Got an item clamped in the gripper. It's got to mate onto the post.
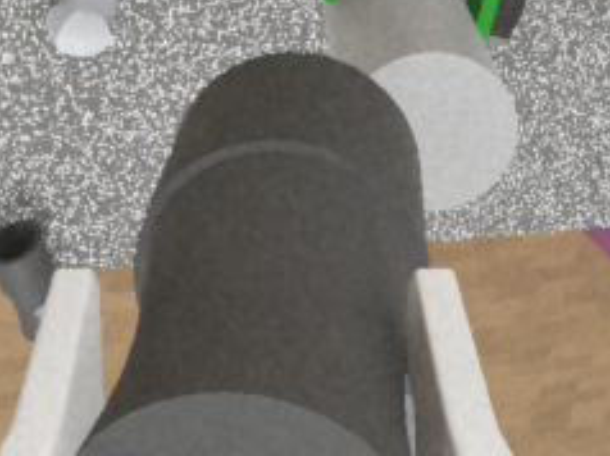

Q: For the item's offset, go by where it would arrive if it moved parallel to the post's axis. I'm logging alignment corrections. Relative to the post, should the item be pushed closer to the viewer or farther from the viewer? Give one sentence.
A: It should be pushed farther from the viewer.
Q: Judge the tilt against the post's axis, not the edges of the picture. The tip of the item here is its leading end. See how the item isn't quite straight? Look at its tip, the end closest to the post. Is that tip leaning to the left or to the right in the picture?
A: Right
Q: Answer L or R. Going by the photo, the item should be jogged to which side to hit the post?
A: R
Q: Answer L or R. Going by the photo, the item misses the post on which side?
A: L
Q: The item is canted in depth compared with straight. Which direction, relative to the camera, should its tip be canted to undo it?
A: Toward the camera
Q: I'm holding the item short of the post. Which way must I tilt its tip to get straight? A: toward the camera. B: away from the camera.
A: A
